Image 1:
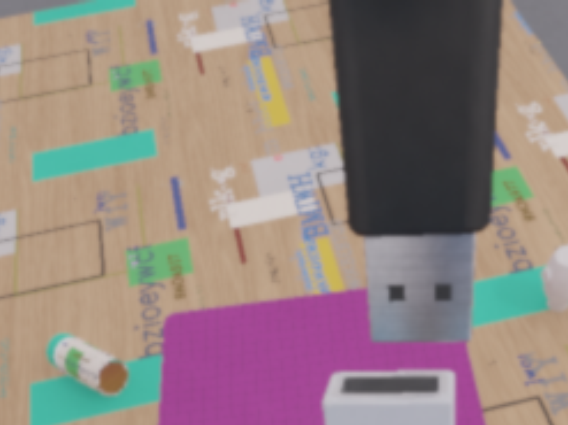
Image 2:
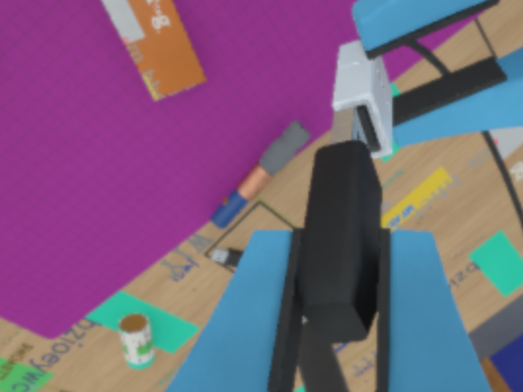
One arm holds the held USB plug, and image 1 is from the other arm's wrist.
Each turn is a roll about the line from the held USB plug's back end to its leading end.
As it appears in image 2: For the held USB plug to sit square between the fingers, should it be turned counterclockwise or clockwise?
Clockwise
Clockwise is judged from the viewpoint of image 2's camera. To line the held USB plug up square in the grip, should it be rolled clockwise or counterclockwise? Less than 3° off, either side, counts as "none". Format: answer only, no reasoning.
Clockwise
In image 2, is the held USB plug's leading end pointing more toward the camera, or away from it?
Away
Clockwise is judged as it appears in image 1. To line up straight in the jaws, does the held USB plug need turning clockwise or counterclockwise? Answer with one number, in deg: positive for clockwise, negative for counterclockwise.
14
